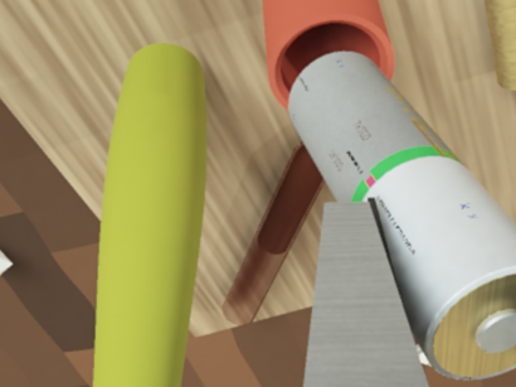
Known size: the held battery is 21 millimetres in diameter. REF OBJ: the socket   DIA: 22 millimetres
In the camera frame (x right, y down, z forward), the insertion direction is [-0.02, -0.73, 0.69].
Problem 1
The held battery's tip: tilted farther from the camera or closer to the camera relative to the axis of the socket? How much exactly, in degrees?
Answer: Farther, 7°
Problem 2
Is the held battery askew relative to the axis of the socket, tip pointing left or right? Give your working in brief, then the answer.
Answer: Tip at (336, 98)
50 mm back along its center line: (436, 239)
If it were straight, that would be at (369, 282)
The difference has a component of 72.6 px right
At about 6.39 px/mm, that's 72.6 / 6.39 = 11.4 mm
Its rear end leans asin(11.4 / 50) = 13° that way, so its tip points left
=> Left
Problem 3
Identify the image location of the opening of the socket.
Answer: (331, 70)
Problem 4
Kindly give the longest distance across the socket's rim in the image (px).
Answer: 101 px
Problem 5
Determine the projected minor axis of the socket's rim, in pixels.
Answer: 83 px
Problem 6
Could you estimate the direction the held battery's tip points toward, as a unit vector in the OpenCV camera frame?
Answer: [-0.21, -0.59, 0.78]
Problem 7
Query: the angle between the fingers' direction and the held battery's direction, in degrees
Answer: 12°
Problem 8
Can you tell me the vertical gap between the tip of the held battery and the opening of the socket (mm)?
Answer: 10.1 mm
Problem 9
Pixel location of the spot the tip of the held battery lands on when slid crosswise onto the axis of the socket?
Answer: (336, 98)
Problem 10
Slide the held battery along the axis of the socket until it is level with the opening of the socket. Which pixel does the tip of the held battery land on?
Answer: (331, 70)
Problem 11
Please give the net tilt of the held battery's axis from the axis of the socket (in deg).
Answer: 15°
